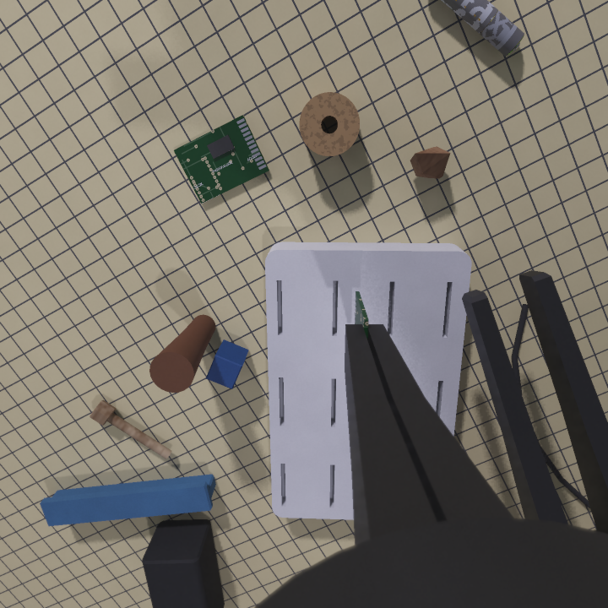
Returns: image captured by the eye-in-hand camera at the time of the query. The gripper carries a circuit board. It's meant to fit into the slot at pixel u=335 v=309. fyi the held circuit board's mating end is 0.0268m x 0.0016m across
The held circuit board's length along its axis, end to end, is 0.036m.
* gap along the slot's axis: 15.9 mm
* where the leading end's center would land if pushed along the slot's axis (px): x=354, y=308
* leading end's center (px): x=356, y=320
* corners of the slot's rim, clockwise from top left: x=333, y=280, x=338, y=280, x=337, y=336, x=332, y=336
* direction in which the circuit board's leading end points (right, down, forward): [0.00, -0.30, 0.95]
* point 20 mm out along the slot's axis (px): x=335, y=324
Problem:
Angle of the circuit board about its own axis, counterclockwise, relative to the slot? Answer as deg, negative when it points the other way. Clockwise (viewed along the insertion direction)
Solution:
0
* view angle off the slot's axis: 19 deg
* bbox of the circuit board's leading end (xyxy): [353, 291, 359, 348]
